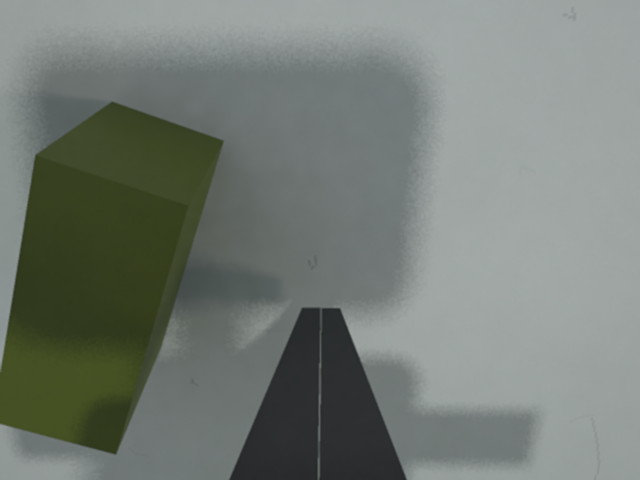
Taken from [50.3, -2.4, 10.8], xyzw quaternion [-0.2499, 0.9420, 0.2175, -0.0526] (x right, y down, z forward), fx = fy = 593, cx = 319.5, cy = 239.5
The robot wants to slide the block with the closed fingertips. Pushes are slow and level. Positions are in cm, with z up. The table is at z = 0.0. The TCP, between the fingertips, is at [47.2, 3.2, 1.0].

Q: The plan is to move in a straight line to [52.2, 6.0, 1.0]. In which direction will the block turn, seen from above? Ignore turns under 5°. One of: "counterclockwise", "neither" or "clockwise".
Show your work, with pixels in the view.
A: The push goes from [320, 318] to [27, 314].
In the view, it goes mostly left.
The center of mass is at [114, 273]. Projected to the push's height, it's at [124, 257].
The push's line passes below the center of mass.
Pushing left, below the center of mass, turns it clockwise.
Answer: clockwise
